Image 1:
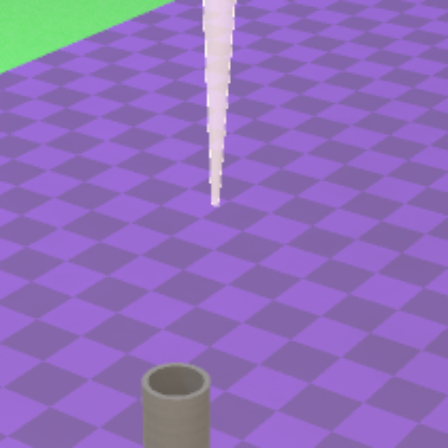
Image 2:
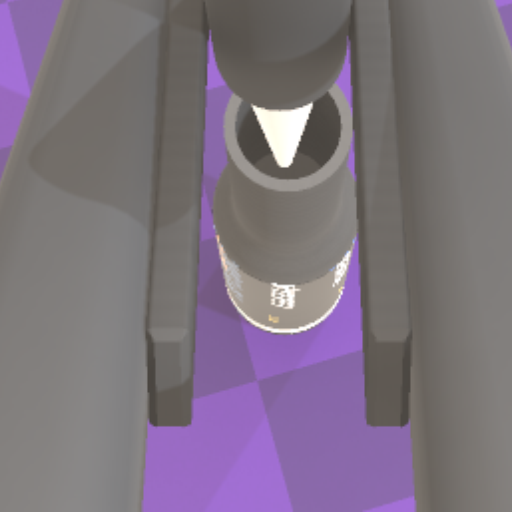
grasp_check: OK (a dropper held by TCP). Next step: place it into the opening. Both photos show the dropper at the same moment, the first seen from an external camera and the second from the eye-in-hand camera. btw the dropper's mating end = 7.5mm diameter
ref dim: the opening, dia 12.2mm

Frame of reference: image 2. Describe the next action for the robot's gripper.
Shift the dropper 10.0 mm up in the image. Then guide it straight in.
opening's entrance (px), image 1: [176, 380]
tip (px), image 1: [215, 204]
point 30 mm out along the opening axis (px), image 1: [175, 256]
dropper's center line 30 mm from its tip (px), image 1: [218, 60]
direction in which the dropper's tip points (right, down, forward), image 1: [-0.02, 0.82, 0.58]
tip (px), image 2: [284, 159]
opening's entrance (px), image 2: [288, 126]
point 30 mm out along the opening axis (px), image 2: [289, 75]
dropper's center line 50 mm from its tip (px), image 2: [280, 58]
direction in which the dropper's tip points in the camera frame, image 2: [0.01, 0.33, 0.95]
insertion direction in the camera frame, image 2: [0.00, 0.33, 0.94]
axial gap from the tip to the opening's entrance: 38.8 mm
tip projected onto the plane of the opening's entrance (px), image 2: [283, 214]
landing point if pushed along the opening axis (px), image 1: [213, 366]

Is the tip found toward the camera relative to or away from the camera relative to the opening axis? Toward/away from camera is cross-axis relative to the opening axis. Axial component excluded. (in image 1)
away

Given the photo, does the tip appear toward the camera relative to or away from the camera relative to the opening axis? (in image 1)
away
